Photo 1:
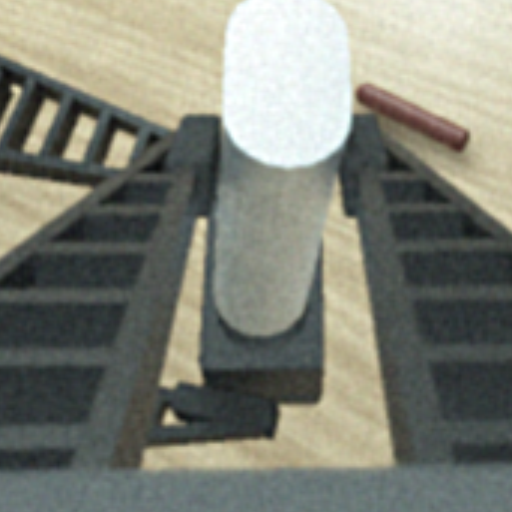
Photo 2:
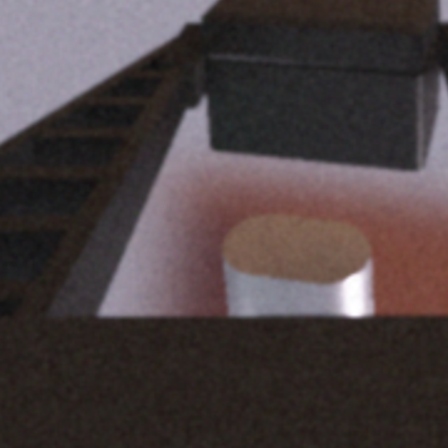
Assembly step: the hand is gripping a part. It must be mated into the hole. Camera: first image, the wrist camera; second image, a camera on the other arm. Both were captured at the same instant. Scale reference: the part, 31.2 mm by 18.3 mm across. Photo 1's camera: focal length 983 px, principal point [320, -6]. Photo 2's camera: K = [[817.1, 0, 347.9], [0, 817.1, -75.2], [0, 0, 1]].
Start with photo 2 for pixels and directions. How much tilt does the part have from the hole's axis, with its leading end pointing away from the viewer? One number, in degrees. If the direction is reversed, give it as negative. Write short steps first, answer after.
Leading end at [296, 247]
10 mm back along its center line: [299, 285]
If it were straight, that would be at [298, 288]
The difference has a component of 2.6 px away from the viewer
At about 3.26 px/mm, that's 2.6 / 3.26 = 0.8 mm
Its rear end leans asin(0.8 / 10) = 5° that way, so its leading end points toward the viewer
So: -5

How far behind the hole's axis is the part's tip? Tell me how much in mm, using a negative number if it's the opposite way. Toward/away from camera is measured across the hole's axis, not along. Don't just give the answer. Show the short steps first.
Photo 2: leading end at [296, 247], hole at [329, 125]
Photo 1: leading end at [261, 257], hole at [263, 278]
Let g be the gap along the axis, d the offset away from photo 2's camera, and s the offset to the right in photo 2
s ≈ -7.6 mm
In photo 2 it looks 24.3 mm out along the axis: 0.87 g - 0.48 d - 0.01 s = 24.3
In photo 1 it looks -0.1 mm across the axis (right is positive): 0.94 d + 0.34 s = -0.1
Solving: g = 29.3 mm, d = 2.6 mm
So: 2.6

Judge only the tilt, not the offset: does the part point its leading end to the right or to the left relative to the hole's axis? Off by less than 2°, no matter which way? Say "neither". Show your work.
Leading end at [296, 247]
10 mm back along its center line: [299, 285]
If it were straight, that would be at [298, 288]
The difference has a component of 1.0 px to the right
At about 4.75 px/mm, that's 1.0 / 4.75 = 0.2 mm
Its rear end leans asin(0.2 / 10) = 1° that way, so its leading end points to the left
So: neither

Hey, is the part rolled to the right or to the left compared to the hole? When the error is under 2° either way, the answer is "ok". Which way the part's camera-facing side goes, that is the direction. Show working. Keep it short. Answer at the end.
Across its leading end, its midline runs from [226, 238] to [369, 256]
Matched to the hole, that would run from [226, 238] to [369, 256]
So it's rolled about 0°
So: ok

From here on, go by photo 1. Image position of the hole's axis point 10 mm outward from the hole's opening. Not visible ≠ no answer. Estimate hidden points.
[262, 260]

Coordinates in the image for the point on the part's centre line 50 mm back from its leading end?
[280, 126]

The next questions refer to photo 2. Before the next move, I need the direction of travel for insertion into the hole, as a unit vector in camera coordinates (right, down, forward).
[-0.02, -0.96, -0.26]

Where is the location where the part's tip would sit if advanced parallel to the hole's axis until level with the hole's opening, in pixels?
[291, 120]

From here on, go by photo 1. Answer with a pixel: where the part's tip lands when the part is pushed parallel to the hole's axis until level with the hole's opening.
[264, 313]
